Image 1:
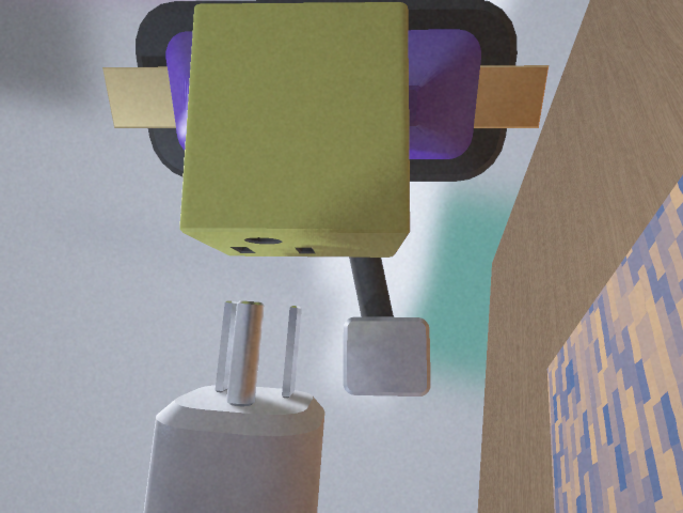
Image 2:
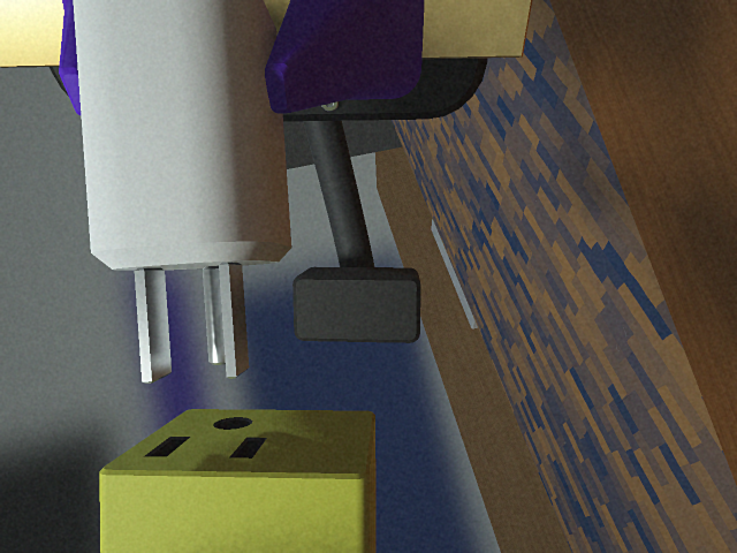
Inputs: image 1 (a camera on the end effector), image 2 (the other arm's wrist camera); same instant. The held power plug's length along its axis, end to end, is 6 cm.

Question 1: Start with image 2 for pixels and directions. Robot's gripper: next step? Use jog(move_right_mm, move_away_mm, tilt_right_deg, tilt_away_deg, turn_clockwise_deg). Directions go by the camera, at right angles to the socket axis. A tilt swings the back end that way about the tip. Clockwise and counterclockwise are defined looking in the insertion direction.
jog(1.6, -0.6, 3, -1, 1)
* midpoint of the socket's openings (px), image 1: x=269, y=246
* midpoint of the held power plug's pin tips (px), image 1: x=258, y=302
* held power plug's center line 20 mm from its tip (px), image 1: x=247, y=413
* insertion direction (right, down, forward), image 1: [0.01, -0.99, 0.14]
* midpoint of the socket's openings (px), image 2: x=220, y=434
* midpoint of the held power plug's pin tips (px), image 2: x=210, y=369
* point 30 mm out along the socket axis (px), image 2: x=219, y=253
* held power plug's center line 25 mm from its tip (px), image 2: x=200, y=219
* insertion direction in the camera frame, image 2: [0.00, 1.00, 0.01]
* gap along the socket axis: 10.8 mm
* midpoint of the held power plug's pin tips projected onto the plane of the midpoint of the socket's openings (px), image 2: x=211, y=434
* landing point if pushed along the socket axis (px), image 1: x=261, y=246

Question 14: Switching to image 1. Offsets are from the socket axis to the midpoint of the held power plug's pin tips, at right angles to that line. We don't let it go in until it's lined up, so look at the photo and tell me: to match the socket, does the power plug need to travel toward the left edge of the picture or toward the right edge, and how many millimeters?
Toward the right edge, 1.6 mm

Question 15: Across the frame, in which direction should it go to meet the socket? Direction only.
right
